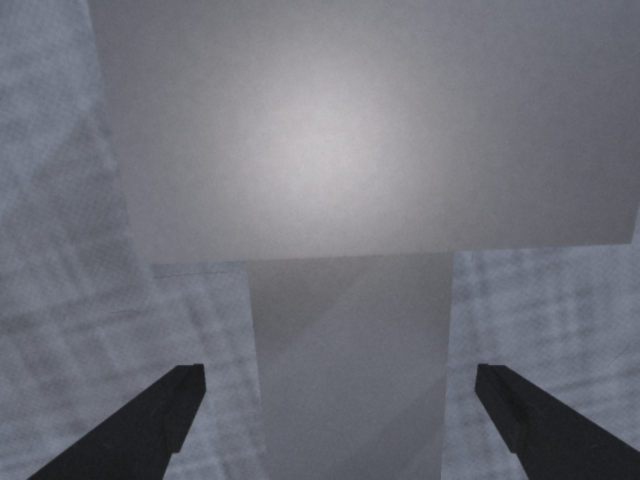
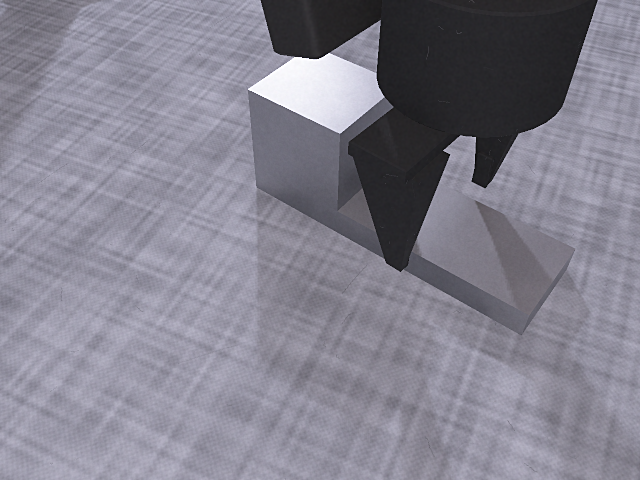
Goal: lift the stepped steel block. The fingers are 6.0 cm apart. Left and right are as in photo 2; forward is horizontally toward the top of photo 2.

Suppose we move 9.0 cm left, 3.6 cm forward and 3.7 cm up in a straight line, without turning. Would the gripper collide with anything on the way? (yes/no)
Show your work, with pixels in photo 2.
Path of the gripper's tip: (441, 221) to (232, 100)
Height above the table: 1.8 cm to 5.5 cm
After 4.0 cm, a finger hits the stepped steel block at (396, 86).
Answer: yes
